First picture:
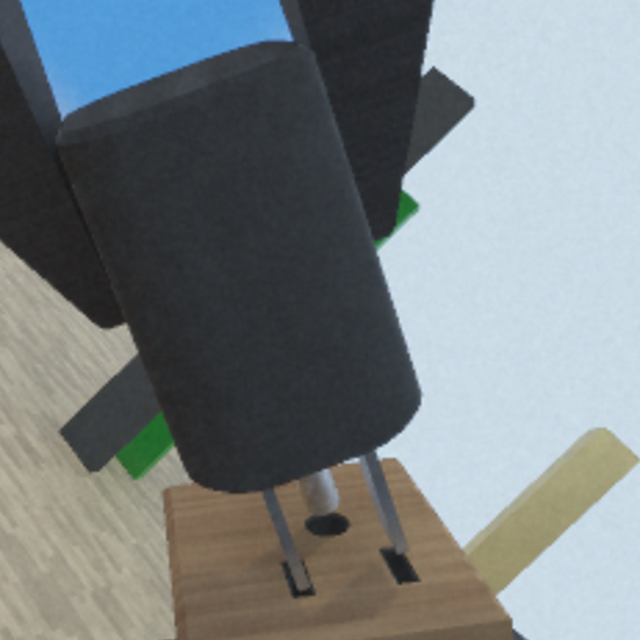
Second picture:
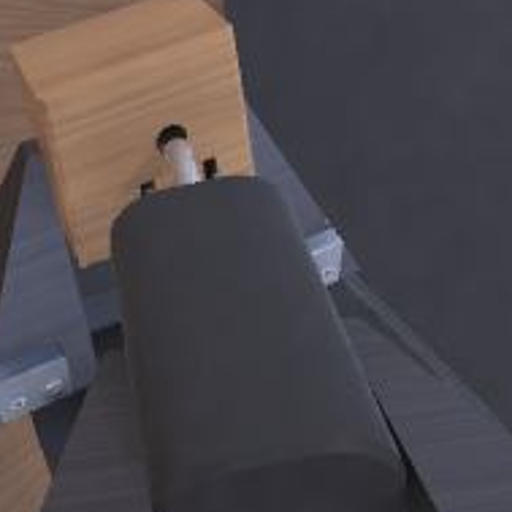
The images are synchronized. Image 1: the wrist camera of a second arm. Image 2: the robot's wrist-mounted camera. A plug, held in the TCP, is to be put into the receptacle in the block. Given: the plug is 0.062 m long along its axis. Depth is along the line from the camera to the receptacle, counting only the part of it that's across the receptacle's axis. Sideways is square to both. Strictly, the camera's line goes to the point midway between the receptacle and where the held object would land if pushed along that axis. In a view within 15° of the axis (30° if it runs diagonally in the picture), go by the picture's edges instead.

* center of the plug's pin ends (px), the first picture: (335, 532)
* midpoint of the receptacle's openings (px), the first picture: (337, 548)
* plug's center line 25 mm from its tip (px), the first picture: (275, 365)
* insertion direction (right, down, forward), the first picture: [0.11, 0.98, 0.14]
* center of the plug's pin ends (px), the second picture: (181, 172)
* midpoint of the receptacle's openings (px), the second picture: (176, 165)
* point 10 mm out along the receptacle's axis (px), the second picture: (199, 196)
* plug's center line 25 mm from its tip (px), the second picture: (212, 280)
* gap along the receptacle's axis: 2 mm
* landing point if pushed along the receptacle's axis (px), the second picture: (176, 165)
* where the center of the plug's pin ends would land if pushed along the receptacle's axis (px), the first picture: (337, 548)
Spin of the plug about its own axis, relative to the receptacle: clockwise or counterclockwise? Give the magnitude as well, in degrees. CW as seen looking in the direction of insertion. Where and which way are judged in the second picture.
1 degree counterclockwise
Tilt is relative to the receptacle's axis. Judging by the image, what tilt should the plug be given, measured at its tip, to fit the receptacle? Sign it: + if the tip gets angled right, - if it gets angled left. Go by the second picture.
-14°
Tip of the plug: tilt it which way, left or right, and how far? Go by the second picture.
14° to the left
